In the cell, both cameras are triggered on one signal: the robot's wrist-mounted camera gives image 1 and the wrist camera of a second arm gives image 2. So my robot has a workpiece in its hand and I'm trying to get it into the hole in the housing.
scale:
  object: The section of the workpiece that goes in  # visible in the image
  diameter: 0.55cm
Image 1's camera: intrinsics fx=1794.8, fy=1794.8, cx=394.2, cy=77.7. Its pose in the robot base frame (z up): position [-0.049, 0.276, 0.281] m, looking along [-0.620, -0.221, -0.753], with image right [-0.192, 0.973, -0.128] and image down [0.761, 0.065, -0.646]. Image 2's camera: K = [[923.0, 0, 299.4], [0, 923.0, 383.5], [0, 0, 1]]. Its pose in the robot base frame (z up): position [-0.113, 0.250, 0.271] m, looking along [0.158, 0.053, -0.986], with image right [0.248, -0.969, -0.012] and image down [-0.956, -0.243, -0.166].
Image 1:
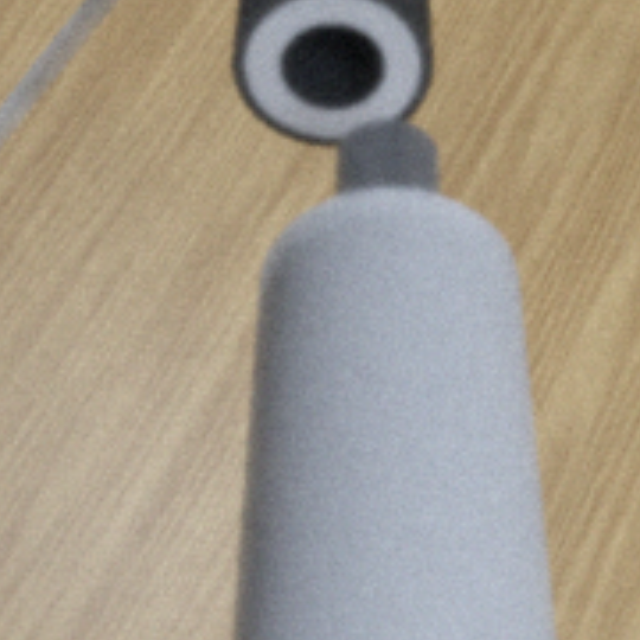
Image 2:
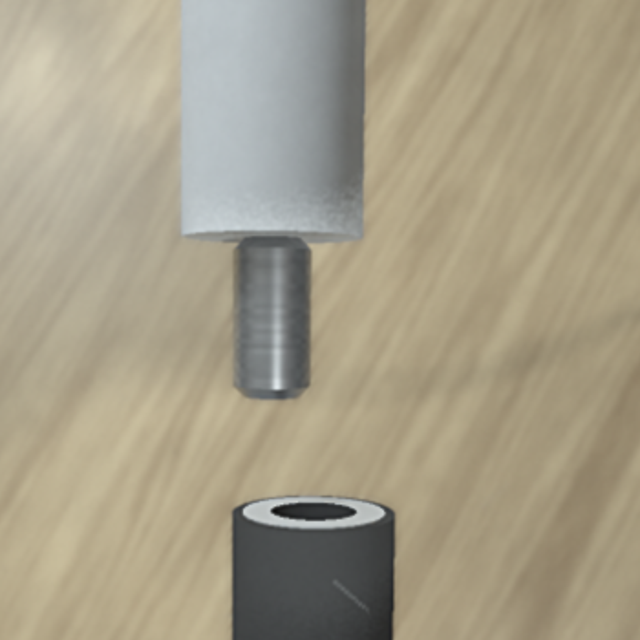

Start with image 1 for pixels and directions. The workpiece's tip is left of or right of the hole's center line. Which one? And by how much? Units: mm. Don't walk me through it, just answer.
right, 3 mm
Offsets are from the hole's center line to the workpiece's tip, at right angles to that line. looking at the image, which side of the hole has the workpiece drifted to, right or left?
right
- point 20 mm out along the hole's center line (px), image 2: (316, 221)
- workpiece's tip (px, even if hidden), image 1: (387, 151)
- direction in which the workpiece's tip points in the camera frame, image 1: [-0.01, -0.57, 0.82]
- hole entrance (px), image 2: (313, 511)
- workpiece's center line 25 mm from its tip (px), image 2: (273, 28)
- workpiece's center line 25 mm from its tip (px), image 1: (392, 515)
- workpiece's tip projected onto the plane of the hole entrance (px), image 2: (271, 509)
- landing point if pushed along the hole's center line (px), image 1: (386, 66)
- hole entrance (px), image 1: (332, 66)
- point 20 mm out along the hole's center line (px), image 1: (325, 305)
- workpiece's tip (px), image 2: (271, 397)
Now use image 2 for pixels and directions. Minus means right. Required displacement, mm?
-3 mm
